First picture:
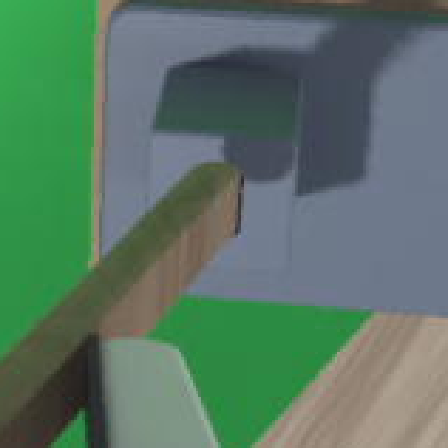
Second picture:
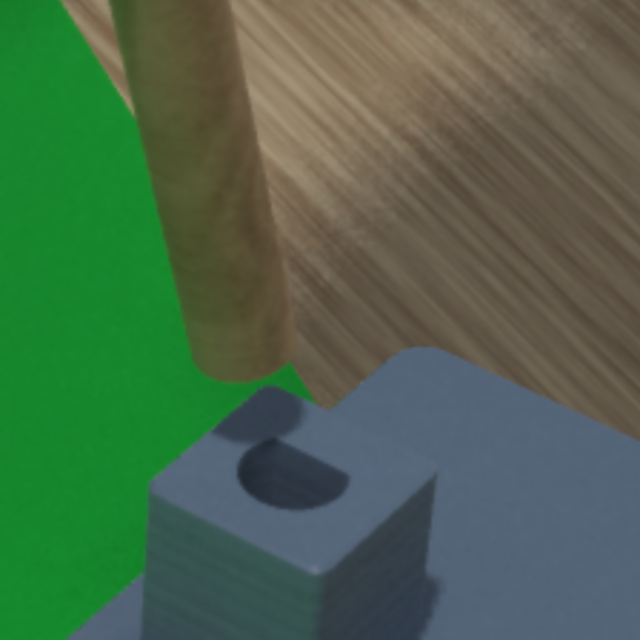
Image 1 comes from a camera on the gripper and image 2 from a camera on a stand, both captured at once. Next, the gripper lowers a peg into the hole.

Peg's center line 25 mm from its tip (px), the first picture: (141, 279)
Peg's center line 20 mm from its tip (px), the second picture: (202, 152)
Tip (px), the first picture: (216, 197)
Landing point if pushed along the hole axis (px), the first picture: (223, 160)
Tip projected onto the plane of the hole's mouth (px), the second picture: (237, 443)
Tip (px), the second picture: (244, 343)
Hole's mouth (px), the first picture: (218, 204)
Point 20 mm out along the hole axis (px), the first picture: (204, 286)
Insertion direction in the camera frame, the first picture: [0.17, -0.44, 0.88]
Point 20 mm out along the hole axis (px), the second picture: (310, 266)
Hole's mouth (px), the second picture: (293, 473)
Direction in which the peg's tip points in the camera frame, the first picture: [0.39, -0.33, 0.86]
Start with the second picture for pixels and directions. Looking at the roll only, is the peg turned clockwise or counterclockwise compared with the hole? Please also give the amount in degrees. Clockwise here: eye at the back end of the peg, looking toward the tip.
0°
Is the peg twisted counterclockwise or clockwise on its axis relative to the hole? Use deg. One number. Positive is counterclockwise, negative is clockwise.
0
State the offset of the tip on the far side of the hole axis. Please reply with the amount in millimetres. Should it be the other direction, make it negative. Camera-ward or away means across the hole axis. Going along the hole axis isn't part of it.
3.1
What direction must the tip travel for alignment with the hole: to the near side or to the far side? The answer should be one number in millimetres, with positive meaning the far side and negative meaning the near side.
-3.1
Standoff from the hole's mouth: 9.9 mm
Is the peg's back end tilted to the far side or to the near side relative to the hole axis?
Near side
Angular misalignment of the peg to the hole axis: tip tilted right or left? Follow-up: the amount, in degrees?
11° right
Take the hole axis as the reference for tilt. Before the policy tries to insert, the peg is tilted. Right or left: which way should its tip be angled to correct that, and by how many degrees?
Left, 11 degrees
